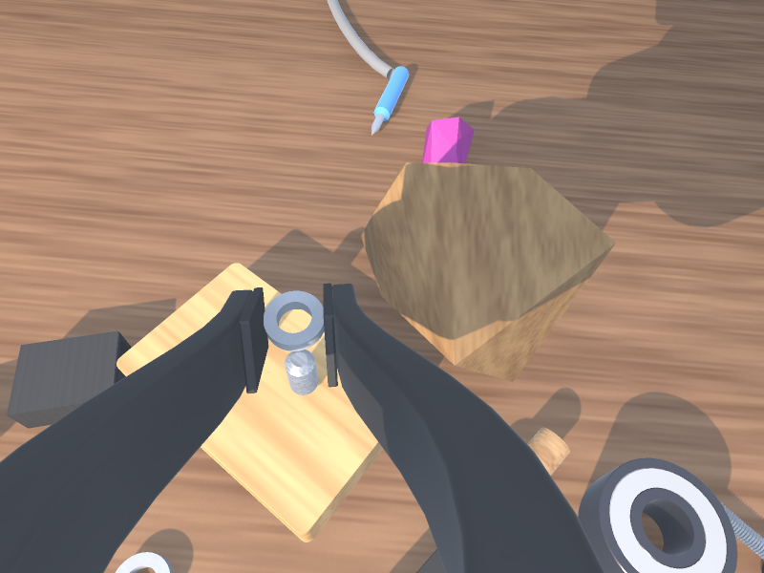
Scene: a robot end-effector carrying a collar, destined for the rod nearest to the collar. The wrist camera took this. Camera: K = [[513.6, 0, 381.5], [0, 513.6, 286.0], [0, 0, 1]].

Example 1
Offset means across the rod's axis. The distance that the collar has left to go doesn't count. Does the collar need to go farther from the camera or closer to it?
Closer to the camera, by 4.9 mm.
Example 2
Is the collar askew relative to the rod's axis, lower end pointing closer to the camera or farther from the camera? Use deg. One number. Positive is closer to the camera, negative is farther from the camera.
-2
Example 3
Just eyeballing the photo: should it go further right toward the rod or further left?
It should go further left.
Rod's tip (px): (299, 359)
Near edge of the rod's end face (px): (300, 366)
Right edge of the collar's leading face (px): (325, 317)
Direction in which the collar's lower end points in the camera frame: [-0.02, 0.51, 0.86]
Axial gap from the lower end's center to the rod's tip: 10.9 mm
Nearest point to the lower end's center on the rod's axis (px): (295, 341)
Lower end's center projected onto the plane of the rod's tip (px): (299, 343)
